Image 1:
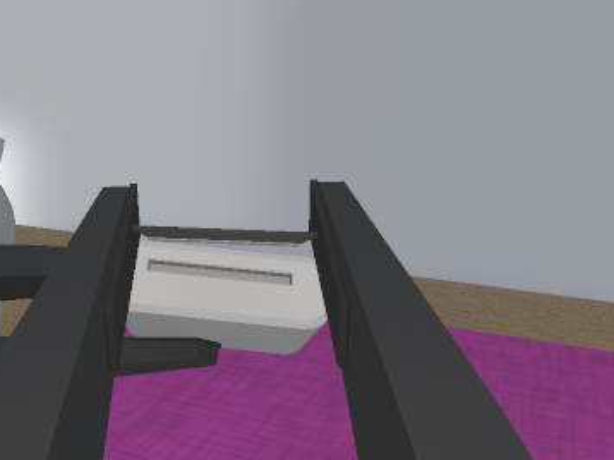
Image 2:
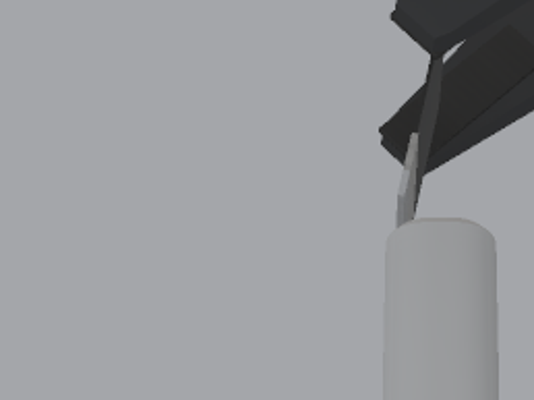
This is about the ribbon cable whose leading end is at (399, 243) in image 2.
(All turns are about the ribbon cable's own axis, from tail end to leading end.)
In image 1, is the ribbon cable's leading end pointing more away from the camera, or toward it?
Away

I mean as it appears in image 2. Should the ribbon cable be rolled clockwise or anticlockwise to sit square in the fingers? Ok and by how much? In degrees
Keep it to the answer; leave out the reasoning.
Clockwise, 3.5 degrees
